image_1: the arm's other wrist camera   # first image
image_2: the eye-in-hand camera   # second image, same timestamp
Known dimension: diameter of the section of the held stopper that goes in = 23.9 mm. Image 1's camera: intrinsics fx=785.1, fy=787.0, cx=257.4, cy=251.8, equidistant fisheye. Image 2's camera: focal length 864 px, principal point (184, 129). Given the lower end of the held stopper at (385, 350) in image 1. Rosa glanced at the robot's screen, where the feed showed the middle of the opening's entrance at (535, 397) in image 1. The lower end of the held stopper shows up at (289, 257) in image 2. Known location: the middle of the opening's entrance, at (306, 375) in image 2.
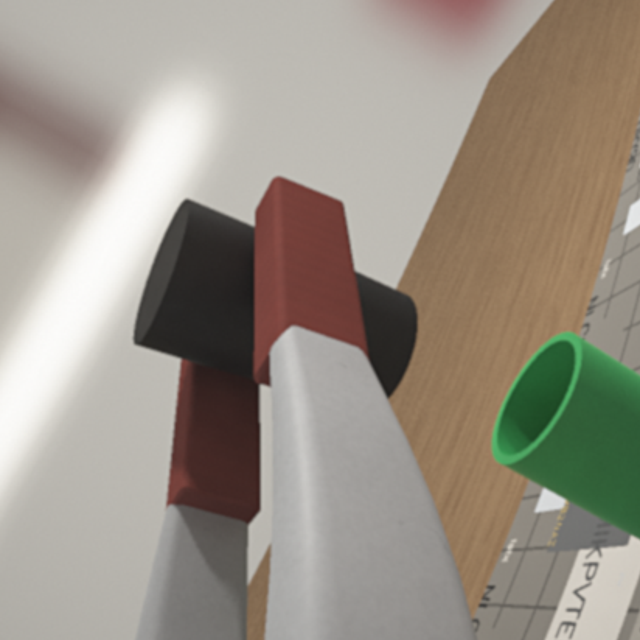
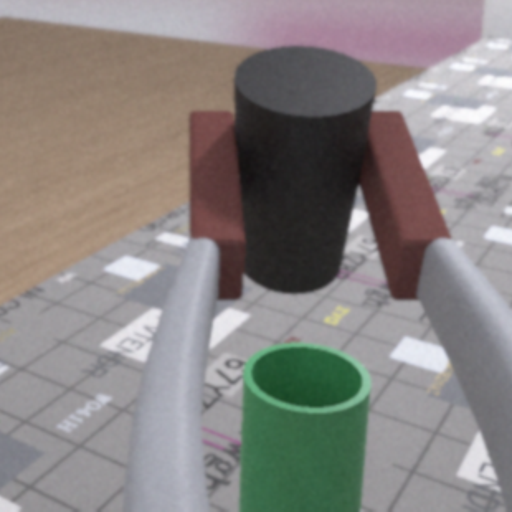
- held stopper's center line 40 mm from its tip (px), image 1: (173, 276)
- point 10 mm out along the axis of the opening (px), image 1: (492, 371)
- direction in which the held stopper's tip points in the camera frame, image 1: [0.91, 0.34, 0.25]
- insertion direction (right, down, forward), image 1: [0.86, 0.50, 0.00]
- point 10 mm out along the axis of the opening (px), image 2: (308, 334)
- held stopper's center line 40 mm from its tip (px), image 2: (303, 90)
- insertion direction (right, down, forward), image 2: [-0.01, 0.96, 0.28]
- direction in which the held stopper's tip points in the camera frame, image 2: [0.00, 0.84, 0.55]
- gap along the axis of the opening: 29.4 mm
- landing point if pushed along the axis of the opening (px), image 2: (283, 383)
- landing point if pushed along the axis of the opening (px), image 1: (517, 426)
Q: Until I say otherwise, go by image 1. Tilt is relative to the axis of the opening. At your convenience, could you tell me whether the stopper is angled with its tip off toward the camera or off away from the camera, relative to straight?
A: Away
